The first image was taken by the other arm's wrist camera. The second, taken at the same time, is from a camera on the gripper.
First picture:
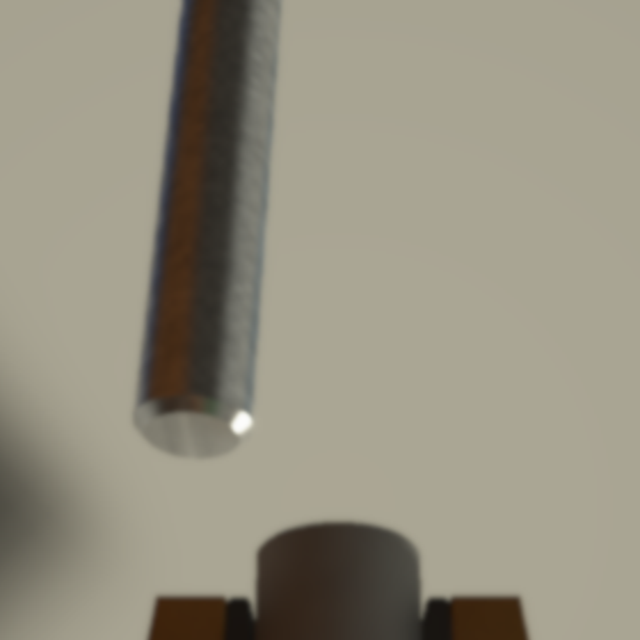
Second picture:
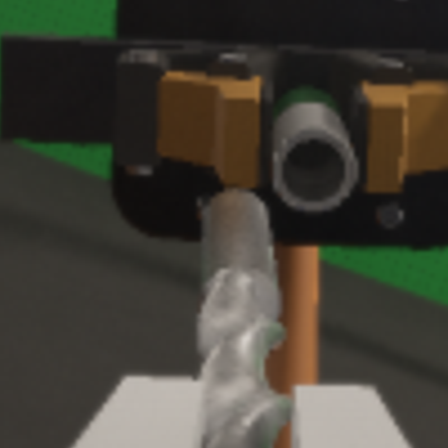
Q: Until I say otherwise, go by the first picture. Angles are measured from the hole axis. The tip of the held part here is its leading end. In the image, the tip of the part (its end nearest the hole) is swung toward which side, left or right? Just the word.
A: left

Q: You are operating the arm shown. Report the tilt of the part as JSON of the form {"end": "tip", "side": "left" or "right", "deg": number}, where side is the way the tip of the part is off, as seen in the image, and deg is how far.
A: {"end": "tip", "side": "left", "deg": 2}

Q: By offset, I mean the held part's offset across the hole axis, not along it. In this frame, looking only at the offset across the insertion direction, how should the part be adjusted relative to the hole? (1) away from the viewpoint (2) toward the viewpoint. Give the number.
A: 1

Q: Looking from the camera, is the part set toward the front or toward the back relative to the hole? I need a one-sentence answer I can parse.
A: It is set toward the front.

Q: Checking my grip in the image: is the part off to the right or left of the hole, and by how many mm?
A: Left, 11 mm

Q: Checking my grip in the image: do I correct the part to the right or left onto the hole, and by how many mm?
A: Right, 11 mm

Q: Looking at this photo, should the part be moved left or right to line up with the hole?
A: It should be moved right.
